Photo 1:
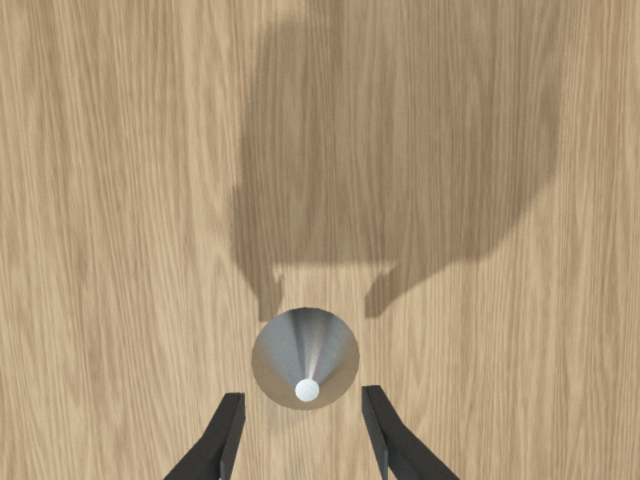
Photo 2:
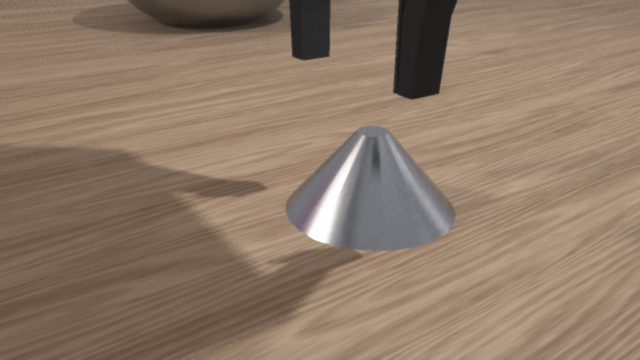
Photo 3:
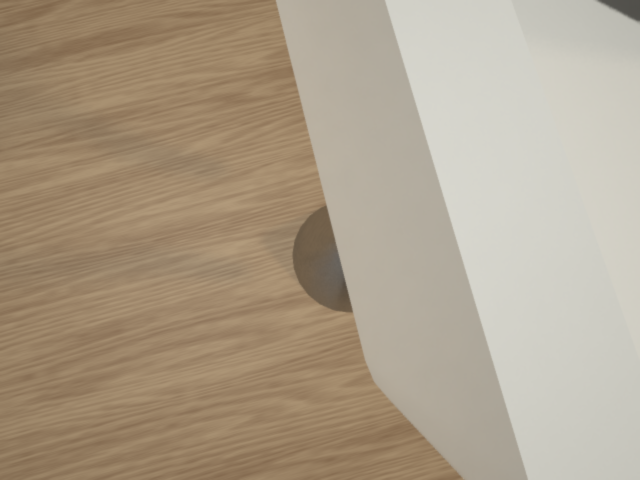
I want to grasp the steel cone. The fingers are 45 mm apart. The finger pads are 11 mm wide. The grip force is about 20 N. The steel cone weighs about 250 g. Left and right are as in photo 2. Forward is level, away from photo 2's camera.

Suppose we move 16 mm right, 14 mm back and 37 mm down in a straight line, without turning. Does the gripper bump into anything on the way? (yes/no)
yes
